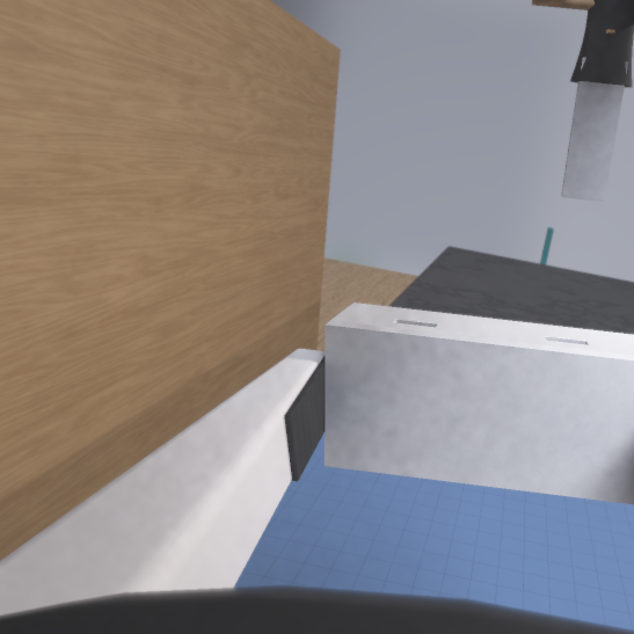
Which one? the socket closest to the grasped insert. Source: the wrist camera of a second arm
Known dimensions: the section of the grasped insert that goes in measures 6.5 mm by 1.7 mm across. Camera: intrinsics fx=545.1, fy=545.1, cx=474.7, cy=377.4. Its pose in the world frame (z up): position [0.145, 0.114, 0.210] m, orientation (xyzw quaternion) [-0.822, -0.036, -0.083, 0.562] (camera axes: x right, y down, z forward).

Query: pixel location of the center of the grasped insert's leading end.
x=582, y=199
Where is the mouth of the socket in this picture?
x=566, y=340
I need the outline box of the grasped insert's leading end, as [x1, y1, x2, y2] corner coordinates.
[561, 196, 604, 201]
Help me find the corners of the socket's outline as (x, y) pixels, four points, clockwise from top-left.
x=545, y=336, x=586, y=340, x=588, y=344, x=546, y=340
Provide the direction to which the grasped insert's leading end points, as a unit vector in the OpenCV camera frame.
[-0.10, 0.93, 0.35]
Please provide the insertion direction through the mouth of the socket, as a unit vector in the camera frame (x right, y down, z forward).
[-0.10, 0.93, 0.35]
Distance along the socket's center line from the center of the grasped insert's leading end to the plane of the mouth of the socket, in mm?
23.5 mm
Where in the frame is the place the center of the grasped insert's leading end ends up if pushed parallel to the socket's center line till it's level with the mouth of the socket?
x=559, y=344
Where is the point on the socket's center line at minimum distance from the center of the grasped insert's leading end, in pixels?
x=589, y=199
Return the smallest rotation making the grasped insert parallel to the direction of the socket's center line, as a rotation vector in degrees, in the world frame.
[0, 0, 0]
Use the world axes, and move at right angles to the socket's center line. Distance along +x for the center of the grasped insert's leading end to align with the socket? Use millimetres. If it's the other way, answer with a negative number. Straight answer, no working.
1.8
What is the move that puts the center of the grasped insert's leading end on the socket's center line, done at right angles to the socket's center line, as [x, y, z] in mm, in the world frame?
[1.8, 2.9, 0.1]
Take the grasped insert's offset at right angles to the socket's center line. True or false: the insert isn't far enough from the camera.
True
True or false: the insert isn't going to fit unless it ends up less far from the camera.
False
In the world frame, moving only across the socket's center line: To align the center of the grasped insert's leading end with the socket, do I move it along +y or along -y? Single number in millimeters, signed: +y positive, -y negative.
2.9
